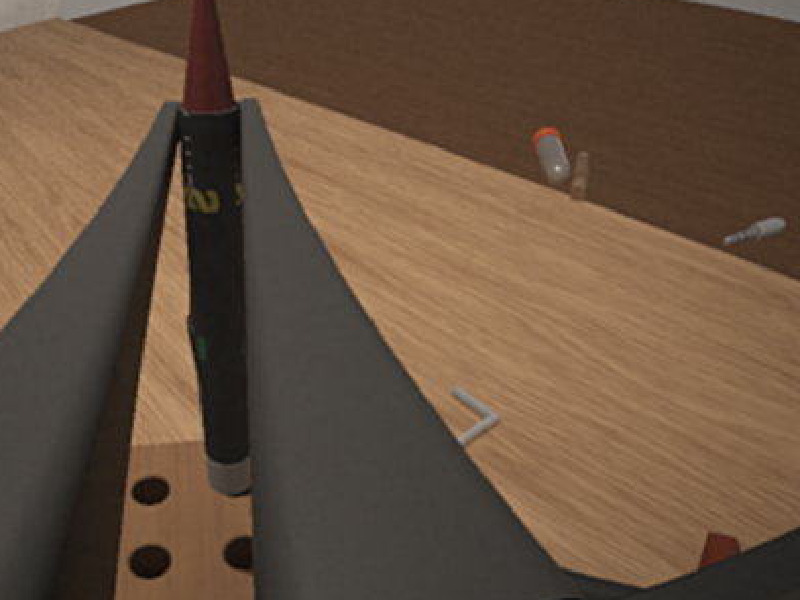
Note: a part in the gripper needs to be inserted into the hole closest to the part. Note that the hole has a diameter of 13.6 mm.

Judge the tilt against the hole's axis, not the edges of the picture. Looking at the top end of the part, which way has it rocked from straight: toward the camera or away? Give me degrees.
Away from the camera, 3°

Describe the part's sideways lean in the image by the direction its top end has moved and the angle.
Right, 5°
